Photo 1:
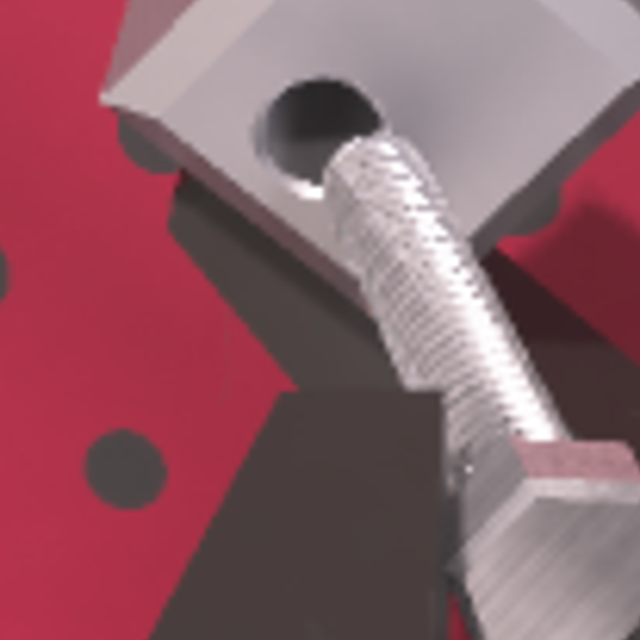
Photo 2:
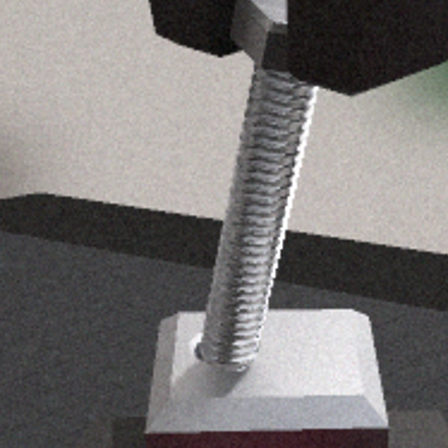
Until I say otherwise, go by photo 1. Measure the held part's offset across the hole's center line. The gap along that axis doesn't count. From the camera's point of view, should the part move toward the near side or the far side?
Toward the near side.
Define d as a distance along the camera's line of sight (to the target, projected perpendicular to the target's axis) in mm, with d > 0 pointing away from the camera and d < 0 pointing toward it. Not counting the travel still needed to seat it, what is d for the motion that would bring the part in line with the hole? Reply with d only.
-2
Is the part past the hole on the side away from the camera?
Yes
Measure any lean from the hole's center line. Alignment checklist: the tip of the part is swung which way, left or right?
left
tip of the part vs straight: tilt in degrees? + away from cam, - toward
+3°
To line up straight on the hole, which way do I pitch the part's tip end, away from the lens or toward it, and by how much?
Toward the lens, 3°
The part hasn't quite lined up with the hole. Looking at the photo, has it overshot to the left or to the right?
It has overshot to the right.
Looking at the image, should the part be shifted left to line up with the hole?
Yes
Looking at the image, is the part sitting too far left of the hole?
No
